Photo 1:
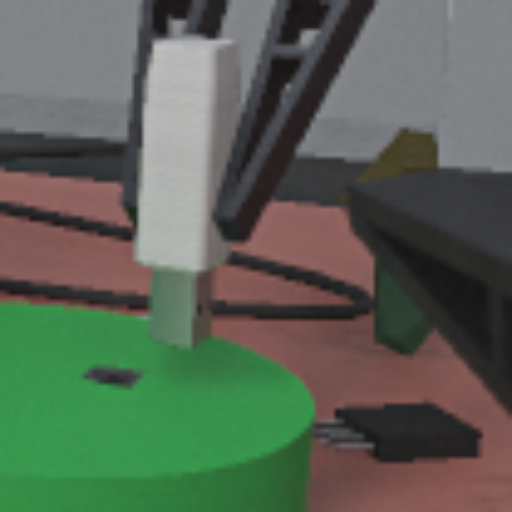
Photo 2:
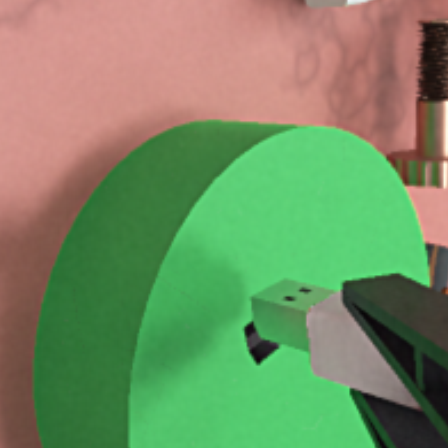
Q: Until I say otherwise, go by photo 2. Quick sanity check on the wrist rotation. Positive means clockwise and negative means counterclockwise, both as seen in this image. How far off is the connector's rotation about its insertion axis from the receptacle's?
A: 7°
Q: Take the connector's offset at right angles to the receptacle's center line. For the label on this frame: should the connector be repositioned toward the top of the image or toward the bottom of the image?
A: Bottom
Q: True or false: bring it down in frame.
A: True
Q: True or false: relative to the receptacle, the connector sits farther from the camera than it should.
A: False
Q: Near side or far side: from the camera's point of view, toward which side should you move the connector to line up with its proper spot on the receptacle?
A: Far side
